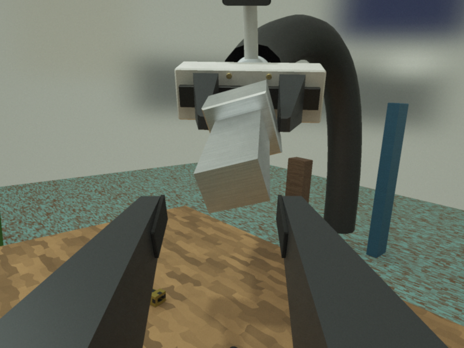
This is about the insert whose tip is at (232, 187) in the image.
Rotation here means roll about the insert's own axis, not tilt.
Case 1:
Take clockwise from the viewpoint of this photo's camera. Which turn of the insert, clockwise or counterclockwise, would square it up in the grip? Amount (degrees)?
clockwise, 17°
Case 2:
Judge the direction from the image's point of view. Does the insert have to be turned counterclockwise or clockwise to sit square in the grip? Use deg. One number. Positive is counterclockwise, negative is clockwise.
-17
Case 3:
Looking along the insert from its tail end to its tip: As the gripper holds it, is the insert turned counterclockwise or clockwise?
clockwise
